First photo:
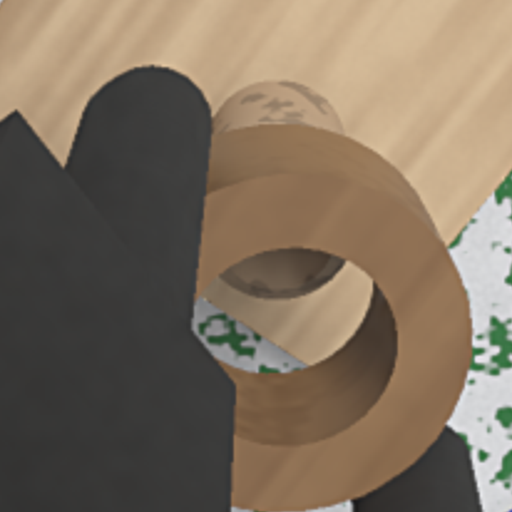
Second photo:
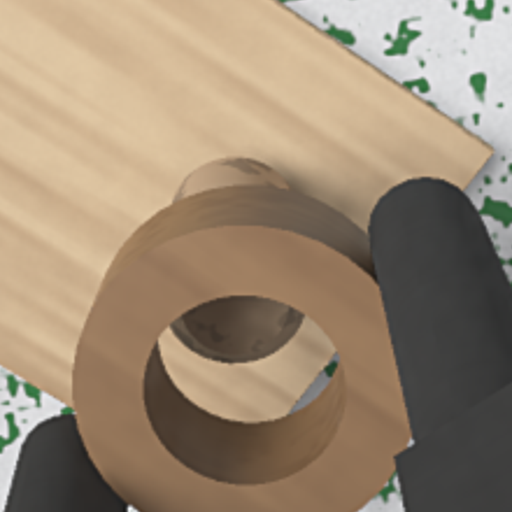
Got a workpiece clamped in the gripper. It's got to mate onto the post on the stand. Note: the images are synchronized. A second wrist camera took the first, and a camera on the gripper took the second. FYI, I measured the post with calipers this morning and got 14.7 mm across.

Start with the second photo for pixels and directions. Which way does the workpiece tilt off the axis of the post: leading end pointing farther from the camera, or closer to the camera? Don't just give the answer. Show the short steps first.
If it were straight, the workpiece would be seen about 26° from end-on
It's seen about 21° from end-on
Its tail end leans 26 - 21 = 5° closer to the camera, so its leading end points farther from the camera
So: farther
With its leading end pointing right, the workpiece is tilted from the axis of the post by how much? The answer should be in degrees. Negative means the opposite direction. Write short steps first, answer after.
Leading end at (250, 336)
10 mm back along its center line: (246, 376)
If it were straight, that would be at (251, 385)
The difference has a component of 5.2 px left
At about 11.37 px/mm, that's 5.2 / 11.37 = 0.5 mm
Its tail end leans asin(0.5 / 10) = 3° that way, so its leading end points right
So: 3
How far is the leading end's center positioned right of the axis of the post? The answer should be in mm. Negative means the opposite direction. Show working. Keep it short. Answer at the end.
Leading end at (250, 336), post at (234, 305)
Gap along the axis ≈ 6.6 mm
Pushed straight on, it lands at (249, 307)
Its miss has a component of 15.3 px right
Scale that way ≈ 10.17 px/mm
Offset = 15.3 / 10.17 = 1.5 mm
So: 1.5
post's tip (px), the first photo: (276, 237)
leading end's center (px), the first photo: (275, 283)
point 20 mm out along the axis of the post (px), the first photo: (277, 338)
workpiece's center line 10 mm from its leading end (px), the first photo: (286, 330)
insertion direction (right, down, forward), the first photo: [0.00, -0.34, 0.94]
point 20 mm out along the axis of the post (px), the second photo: (234, 402)
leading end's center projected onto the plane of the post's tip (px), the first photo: (275, 252)
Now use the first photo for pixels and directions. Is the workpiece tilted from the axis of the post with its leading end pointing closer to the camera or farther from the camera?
farther
